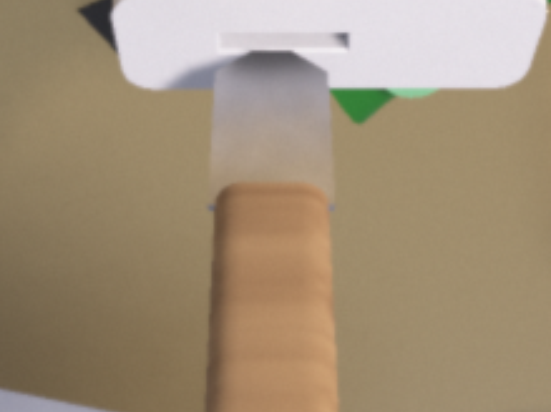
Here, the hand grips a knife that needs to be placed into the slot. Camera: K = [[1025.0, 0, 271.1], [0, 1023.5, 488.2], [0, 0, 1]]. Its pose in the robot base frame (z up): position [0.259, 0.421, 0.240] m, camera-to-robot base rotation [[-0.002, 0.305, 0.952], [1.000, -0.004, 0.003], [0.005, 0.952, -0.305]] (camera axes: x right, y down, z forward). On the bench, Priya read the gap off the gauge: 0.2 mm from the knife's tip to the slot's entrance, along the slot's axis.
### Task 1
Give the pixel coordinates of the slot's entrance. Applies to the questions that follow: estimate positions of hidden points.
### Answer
[283, 43]

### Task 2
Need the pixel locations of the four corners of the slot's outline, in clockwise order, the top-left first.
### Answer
[219, 35], [347, 34], [345, 50], [220, 51]

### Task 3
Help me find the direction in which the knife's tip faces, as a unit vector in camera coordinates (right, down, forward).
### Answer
[0.00, -0.82, 0.57]

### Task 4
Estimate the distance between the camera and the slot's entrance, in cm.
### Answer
22.6 cm

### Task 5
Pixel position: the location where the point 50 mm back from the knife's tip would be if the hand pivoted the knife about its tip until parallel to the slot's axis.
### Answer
[272, 268]

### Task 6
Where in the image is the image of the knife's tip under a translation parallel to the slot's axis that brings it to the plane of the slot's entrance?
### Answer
[271, 50]

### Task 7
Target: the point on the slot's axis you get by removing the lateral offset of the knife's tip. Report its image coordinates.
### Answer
[283, 44]

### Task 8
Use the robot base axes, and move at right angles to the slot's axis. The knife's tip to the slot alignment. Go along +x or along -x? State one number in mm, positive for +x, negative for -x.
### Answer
-2.2

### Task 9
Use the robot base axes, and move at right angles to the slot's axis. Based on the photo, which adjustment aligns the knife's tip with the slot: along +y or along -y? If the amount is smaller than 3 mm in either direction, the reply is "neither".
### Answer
neither

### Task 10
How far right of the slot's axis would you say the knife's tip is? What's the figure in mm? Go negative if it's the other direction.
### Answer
-2.3

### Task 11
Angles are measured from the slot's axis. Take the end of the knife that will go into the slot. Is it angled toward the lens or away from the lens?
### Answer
Away from the lens

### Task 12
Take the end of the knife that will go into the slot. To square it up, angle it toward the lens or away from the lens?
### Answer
Toward the lens

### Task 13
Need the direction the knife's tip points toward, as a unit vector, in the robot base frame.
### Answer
[0.29, 0.00, -0.96]

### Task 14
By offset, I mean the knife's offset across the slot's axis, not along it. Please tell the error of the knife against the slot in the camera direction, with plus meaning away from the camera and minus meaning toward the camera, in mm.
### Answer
+2.2 mm

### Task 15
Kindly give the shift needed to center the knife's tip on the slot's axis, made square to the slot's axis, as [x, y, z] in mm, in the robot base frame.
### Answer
[-2.2, 2.3, 0.0]
